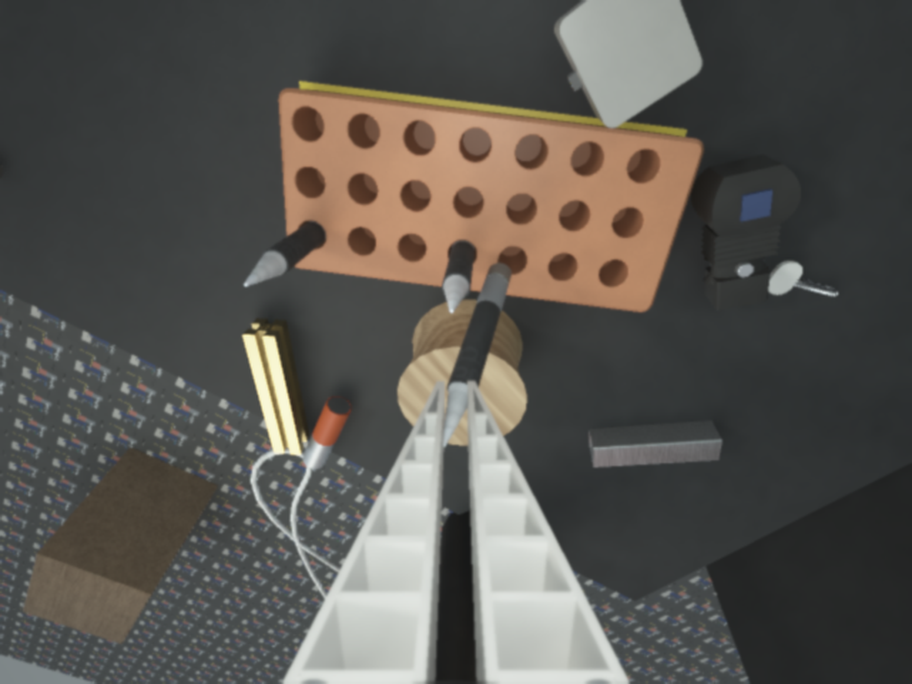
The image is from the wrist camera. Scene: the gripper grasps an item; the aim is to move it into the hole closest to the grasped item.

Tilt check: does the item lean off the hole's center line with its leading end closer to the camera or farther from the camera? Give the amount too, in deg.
17° closer
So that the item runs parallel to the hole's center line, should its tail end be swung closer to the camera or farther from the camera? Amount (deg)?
17° closer
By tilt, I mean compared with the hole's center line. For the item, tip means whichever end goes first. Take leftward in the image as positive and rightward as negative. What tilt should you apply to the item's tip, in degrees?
14°
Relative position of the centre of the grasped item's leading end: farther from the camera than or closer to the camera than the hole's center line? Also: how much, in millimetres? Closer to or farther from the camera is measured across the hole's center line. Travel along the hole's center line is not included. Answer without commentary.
4 mm farther
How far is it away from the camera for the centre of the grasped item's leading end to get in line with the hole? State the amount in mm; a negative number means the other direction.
-4
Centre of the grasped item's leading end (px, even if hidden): (500, 271)
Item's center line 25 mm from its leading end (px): (489, 305)
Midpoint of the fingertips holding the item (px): (455, 399)
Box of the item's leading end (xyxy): [490, 263, 510, 279]
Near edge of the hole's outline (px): (511, 246)
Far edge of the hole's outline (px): (513, 274)
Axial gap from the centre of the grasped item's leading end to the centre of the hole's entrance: 3 mm
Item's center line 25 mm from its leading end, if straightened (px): (501, 290)
